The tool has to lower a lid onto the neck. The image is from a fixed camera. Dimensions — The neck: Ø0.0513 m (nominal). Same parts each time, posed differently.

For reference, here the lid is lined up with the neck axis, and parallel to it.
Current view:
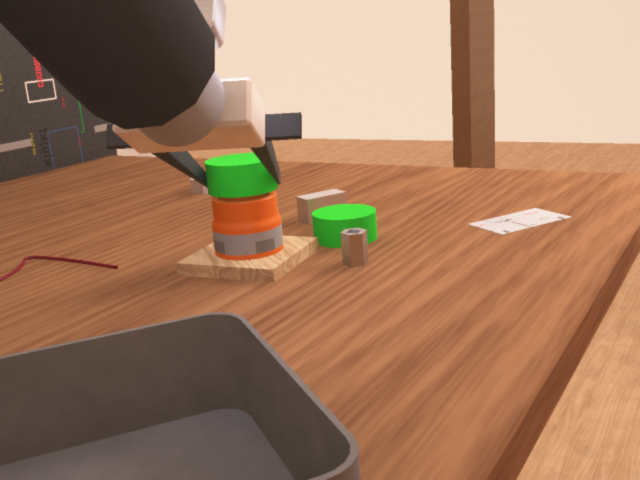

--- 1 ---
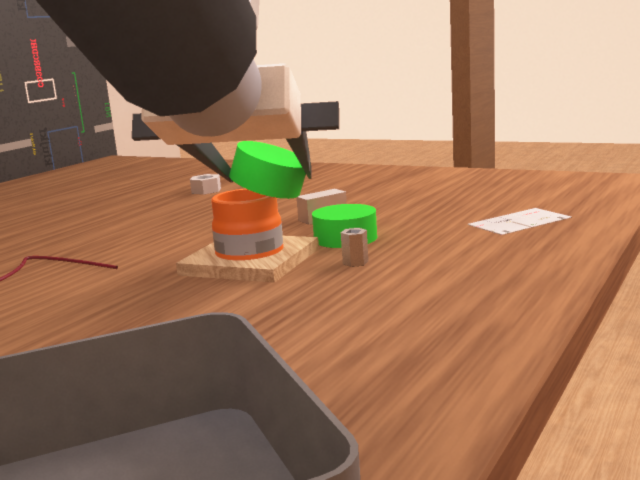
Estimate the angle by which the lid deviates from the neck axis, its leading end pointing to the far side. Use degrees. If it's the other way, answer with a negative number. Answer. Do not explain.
6
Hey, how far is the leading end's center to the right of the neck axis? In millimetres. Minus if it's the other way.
16.9
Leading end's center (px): (264, 184)
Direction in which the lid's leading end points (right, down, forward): [-0.28, 0.90, 0.32]

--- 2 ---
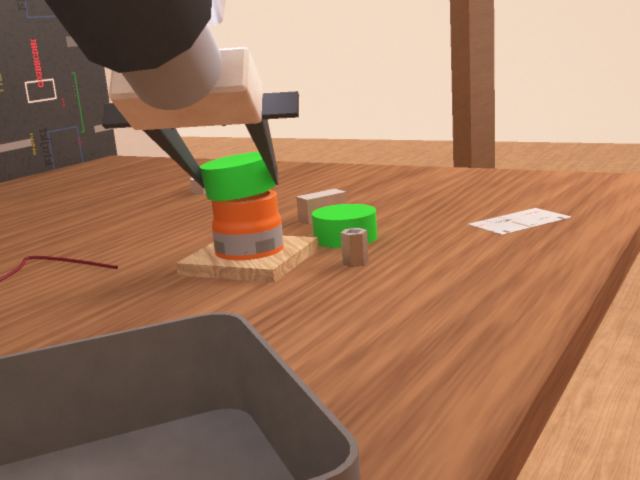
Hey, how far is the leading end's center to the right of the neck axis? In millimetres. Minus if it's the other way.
-1.3
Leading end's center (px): (241, 190)
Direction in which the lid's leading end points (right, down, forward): [0.17, 0.94, 0.28]

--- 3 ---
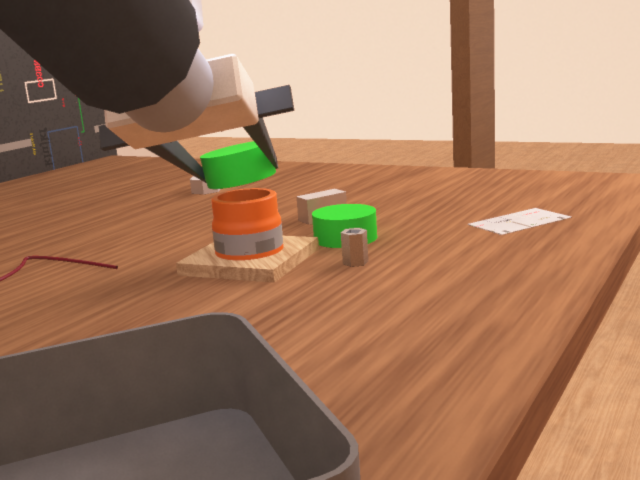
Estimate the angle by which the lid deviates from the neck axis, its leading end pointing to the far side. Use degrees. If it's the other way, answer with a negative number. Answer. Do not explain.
-2
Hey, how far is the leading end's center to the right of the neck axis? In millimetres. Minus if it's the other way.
-0.1
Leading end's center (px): (242, 179)
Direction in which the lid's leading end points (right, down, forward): [0.21, 0.94, 0.26]
